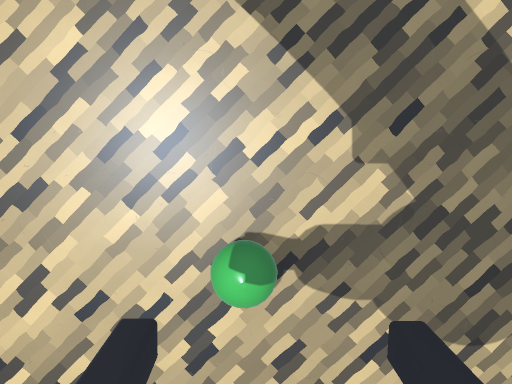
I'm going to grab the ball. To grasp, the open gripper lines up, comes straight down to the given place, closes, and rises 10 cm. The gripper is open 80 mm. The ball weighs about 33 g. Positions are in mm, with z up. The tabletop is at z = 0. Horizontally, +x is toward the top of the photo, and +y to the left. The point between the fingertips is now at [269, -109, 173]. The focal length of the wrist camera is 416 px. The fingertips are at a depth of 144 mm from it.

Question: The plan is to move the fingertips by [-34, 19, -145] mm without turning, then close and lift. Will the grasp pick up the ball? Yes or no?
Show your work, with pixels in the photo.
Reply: Open fingertips: [175, 287] and [289, 288]
Their height above the table: 28 mm
Way in: clear.
The fingers overlap it by 19 mm from their tips.
Width at the pads: 45 mm
Once gripped, the pads press on it about 15° from head-on.
Weight: about 33 g
Center of mass: [243, 273], 9 mm horizontally from the middle of where it's gripped
The pads can hold that.
Answer: Yes

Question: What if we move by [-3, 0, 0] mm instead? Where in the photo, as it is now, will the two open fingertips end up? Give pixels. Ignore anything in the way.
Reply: [158, 348] and [387, 350]

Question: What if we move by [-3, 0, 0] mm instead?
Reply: [157, 347] and [387, 349]

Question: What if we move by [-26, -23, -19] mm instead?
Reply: [227, 378] and [426, 379]

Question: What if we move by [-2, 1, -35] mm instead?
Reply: [173, 304] and [358, 306]

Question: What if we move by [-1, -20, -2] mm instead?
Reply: [216, 340] and [441, 341]

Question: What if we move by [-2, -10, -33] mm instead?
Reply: [198, 306] and [385, 308]

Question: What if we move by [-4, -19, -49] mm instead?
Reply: [221, 296] and [392, 297]
